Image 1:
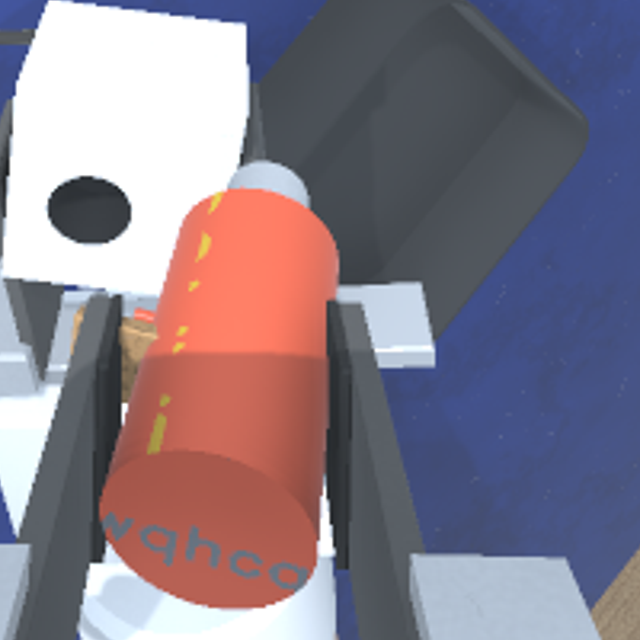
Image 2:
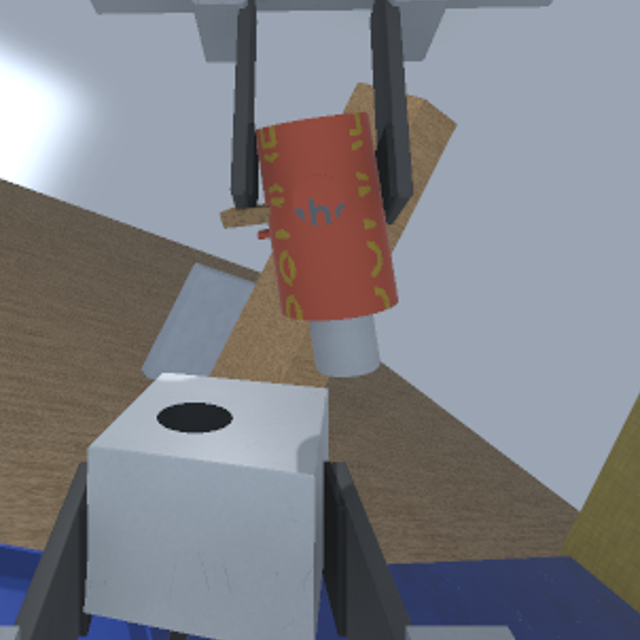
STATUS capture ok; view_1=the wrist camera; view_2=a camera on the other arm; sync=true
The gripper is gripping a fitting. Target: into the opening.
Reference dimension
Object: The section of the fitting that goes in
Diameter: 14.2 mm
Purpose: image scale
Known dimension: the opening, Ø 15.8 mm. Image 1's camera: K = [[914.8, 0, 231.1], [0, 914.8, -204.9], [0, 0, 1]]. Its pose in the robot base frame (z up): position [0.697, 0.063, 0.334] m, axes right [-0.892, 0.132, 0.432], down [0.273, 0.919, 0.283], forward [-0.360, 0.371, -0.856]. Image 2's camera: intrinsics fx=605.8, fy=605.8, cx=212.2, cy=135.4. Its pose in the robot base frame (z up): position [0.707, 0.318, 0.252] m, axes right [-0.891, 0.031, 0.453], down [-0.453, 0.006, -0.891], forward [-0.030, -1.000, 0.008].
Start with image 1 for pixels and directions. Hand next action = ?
Tilt the fitting's tail end 9° to the right, pivoting on its tip. Shift the fitting 31 mm to the left and 15 mm away from the viewer. Then slide it straight in.
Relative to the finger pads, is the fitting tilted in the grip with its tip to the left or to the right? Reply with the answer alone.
right
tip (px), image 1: (267, 194)
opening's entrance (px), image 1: (89, 211)
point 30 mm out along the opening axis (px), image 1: (58, 356)
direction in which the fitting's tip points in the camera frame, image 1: [0.17, -0.31, 0.94]
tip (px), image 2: (348, 366)
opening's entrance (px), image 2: (194, 416)
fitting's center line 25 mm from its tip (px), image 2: (330, 253)
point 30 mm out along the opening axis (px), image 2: (197, 270)
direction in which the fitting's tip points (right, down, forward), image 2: [0.14, 0.99, -0.07]
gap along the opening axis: 8 mm
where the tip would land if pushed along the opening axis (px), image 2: (348, 404)
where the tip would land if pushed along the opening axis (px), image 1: (266, 161)
